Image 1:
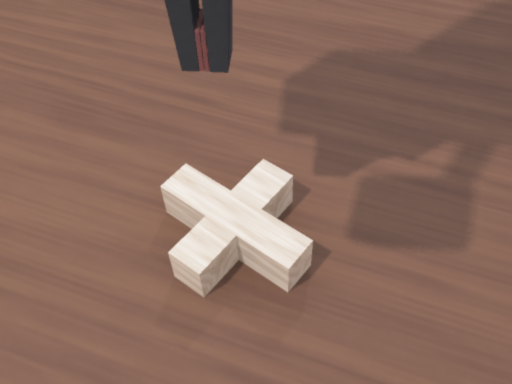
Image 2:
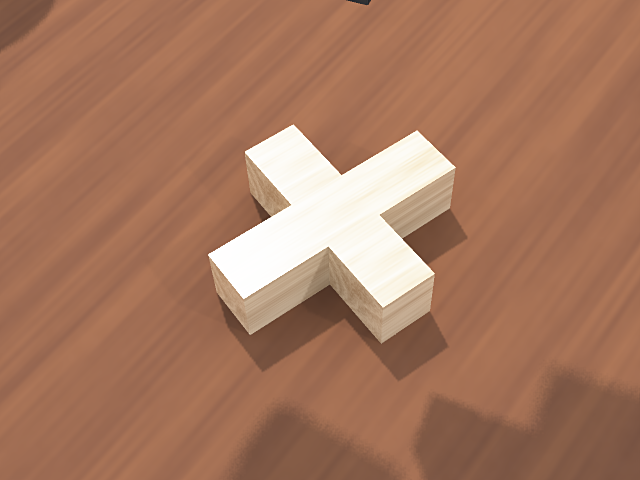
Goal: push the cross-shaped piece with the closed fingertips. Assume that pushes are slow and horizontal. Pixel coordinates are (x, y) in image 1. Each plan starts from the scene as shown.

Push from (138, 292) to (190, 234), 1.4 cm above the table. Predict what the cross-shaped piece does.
It slides, and turns clockwise by about 10° (seen from above).

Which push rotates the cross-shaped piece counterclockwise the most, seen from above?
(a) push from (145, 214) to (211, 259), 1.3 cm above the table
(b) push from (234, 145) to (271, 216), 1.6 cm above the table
(a)

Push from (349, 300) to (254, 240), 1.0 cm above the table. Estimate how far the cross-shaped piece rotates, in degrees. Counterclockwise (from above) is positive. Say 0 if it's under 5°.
0
